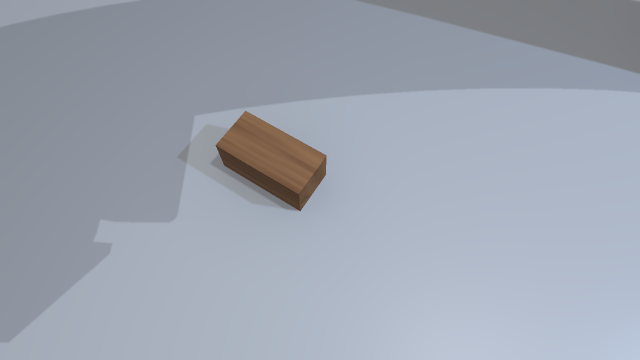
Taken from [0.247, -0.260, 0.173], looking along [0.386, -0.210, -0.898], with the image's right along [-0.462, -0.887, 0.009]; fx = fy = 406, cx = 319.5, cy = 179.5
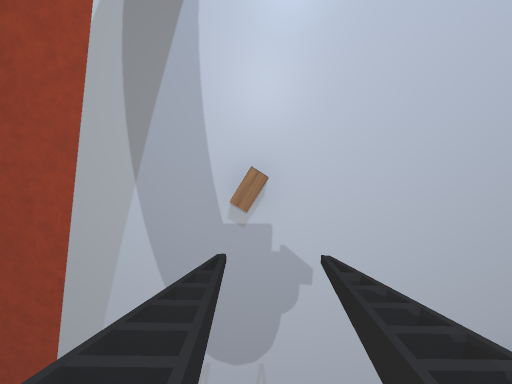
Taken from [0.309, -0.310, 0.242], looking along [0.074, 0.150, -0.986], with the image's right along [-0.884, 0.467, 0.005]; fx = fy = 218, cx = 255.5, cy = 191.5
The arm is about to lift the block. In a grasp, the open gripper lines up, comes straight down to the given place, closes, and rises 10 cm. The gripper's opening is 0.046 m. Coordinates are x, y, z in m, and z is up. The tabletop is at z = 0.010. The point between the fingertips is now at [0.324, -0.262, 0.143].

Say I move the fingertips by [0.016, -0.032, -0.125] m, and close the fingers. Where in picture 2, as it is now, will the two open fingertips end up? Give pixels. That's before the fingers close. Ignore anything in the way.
[213, 182] and [258, 183]

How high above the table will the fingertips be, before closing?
0.008 m

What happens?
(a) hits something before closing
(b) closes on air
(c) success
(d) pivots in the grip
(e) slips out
a
